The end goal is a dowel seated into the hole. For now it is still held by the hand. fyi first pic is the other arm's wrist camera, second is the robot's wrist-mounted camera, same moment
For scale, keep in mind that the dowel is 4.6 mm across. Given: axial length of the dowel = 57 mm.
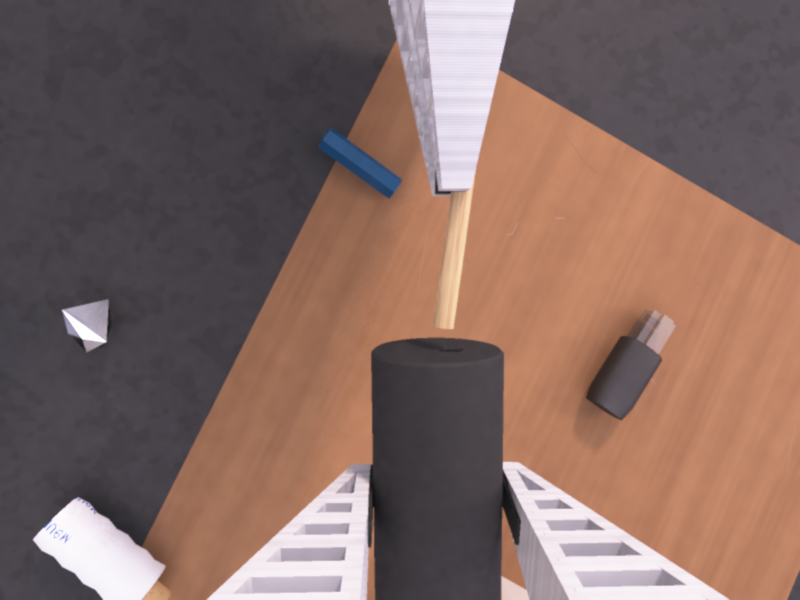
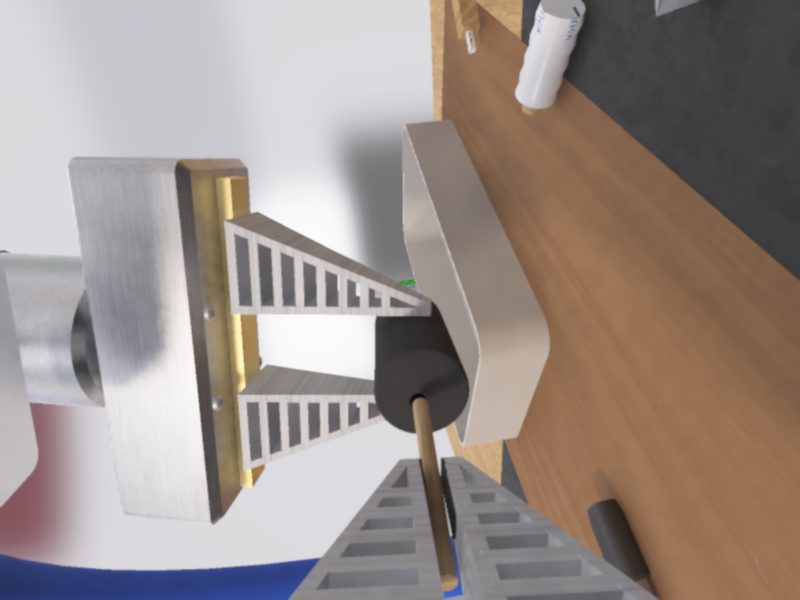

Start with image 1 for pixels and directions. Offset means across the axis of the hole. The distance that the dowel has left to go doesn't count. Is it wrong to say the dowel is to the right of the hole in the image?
Yes
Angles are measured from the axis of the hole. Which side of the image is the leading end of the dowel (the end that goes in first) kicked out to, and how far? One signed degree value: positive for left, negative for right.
8°
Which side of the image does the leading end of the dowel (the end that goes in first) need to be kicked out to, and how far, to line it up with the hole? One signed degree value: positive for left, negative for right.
-8°
